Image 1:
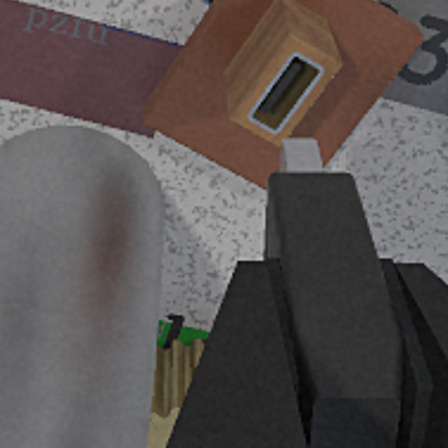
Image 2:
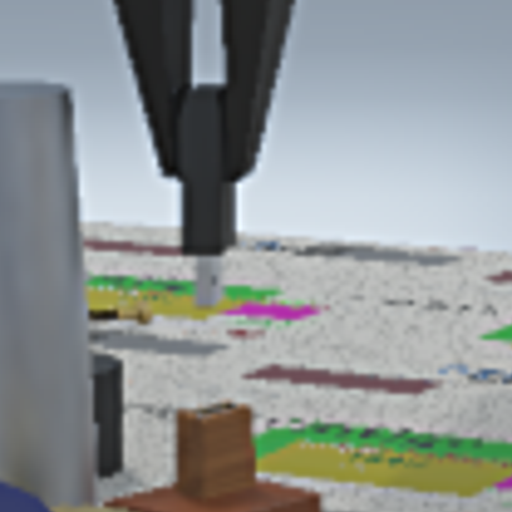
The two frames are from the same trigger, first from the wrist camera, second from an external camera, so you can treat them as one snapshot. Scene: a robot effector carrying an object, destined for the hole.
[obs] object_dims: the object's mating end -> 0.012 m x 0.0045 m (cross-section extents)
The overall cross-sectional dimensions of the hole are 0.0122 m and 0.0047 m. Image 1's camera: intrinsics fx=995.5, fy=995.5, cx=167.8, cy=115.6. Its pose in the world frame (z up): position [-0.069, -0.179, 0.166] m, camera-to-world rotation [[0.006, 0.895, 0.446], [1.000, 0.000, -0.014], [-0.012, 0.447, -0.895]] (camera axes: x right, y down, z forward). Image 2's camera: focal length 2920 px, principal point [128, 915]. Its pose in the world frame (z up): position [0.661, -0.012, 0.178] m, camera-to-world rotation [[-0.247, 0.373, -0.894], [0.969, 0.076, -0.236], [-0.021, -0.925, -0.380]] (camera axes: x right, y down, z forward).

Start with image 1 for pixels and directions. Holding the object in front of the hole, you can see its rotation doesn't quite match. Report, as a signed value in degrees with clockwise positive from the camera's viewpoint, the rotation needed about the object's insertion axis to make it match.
+31.1 degrees
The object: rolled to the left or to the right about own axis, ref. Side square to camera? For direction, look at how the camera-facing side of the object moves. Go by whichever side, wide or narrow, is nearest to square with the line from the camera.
Right
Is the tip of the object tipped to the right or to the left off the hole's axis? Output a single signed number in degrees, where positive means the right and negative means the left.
0.0
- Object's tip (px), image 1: [296, 178]
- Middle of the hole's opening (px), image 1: [285, 93]
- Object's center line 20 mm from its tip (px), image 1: [314, 266]
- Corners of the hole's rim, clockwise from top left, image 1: [295, 55], [320, 70], [275, 130], [250, 116]
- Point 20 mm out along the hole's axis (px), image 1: [298, 156]
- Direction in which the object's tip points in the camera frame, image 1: [0.01, -0.45, 0.89]
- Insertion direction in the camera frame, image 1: [0.01, -0.45, 0.89]
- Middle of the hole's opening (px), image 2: [214, 409]
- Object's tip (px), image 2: [209, 302]
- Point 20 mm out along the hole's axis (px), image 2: [213, 324]
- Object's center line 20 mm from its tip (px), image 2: [208, 214]
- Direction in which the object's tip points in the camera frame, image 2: [0.02, 0.92, 0.38]
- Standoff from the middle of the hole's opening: 25.2 mm
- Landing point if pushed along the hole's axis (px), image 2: [210, 409]
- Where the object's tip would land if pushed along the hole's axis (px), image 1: [279, 96]
